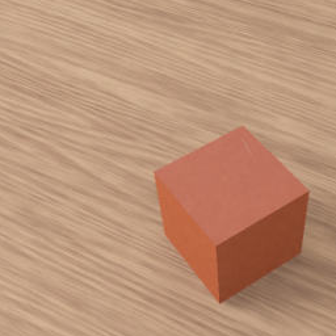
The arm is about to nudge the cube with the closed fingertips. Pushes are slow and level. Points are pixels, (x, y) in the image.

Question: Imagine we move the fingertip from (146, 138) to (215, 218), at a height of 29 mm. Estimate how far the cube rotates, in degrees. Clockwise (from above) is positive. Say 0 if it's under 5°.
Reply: -25
